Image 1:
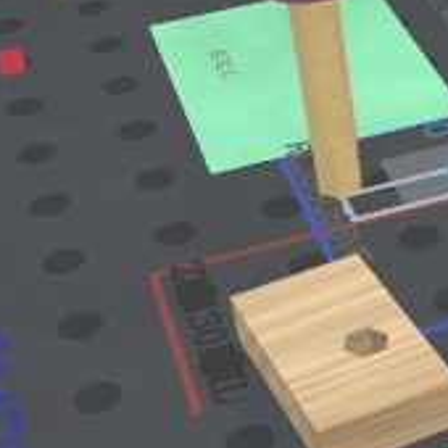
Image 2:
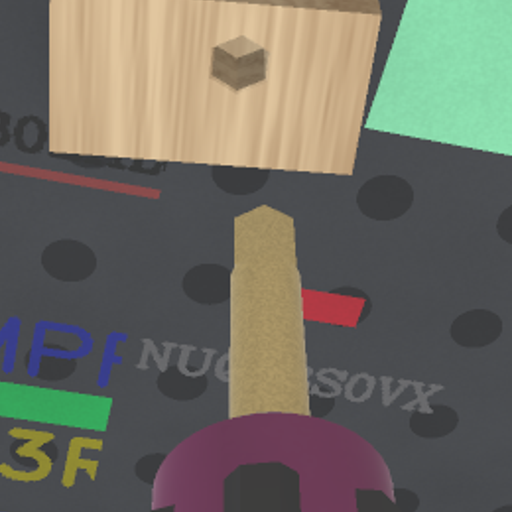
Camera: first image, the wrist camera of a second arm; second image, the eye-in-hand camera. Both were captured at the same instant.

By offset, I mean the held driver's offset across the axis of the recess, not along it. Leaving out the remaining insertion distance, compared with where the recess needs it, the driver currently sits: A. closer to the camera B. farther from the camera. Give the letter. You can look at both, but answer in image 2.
B

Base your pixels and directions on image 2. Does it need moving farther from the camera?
No.

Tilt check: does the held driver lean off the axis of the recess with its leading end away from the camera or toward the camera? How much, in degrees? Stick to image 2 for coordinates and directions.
0°

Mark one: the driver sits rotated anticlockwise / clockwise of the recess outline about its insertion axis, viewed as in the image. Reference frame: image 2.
anticlockwise

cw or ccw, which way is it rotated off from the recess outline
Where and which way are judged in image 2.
ccw
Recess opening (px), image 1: (366, 341)
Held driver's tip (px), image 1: (340, 187)
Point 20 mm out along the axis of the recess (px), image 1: (353, 258)
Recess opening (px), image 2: (240, 65)
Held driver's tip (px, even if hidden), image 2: (263, 229)
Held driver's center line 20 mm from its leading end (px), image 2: (267, 338)
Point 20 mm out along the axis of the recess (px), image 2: (240, 140)
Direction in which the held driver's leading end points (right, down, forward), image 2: [-0.02, -0.61, 0.80]
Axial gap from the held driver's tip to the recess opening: 37.5 mm
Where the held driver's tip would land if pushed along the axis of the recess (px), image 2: (258, 74)
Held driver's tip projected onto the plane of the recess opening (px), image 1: (365, 351)
